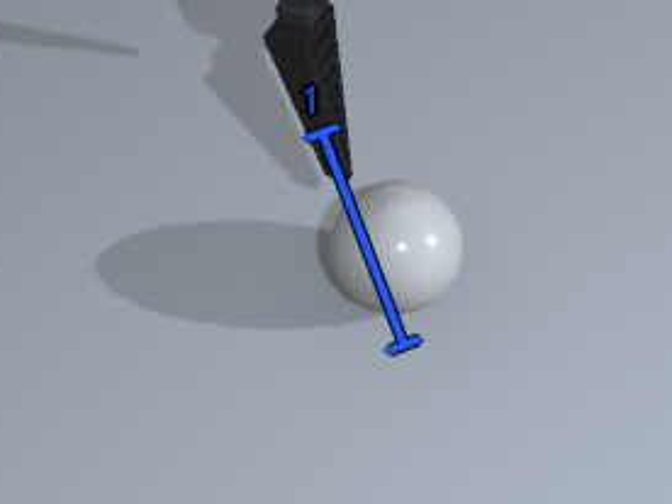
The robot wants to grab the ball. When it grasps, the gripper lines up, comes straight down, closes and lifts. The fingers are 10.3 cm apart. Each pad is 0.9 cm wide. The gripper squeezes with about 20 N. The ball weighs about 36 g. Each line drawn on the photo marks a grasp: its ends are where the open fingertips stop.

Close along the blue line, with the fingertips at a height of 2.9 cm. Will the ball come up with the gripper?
Yes.
